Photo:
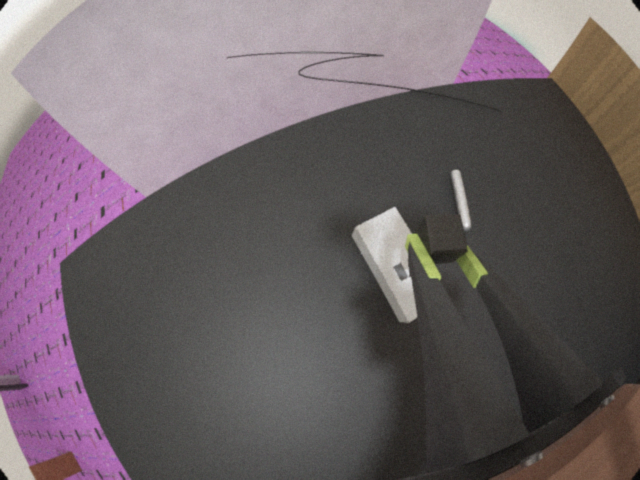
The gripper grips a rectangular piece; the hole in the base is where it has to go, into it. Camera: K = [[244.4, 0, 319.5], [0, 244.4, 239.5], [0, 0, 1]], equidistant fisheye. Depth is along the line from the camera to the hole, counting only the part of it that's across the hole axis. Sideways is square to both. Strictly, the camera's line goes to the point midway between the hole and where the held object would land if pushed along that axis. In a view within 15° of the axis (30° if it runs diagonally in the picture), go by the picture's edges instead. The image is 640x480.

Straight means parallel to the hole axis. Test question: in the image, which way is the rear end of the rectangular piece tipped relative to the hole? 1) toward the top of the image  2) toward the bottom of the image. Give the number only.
1
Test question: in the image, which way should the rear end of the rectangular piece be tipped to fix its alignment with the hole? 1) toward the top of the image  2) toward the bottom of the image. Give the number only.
2
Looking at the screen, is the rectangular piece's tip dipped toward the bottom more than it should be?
Yes
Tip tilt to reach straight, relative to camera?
6° toward the camera.
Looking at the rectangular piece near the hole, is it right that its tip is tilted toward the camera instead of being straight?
No
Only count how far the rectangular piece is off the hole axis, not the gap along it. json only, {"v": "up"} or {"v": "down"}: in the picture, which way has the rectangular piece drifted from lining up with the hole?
{"v": "down"}
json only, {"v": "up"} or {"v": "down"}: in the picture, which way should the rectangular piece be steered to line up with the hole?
{"v": "up"}
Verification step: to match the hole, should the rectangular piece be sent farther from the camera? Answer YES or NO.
YES
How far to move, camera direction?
2 mm away from the camera.
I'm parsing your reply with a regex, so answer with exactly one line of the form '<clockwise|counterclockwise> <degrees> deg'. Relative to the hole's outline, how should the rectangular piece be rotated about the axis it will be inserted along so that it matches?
counterclockwise 27 deg
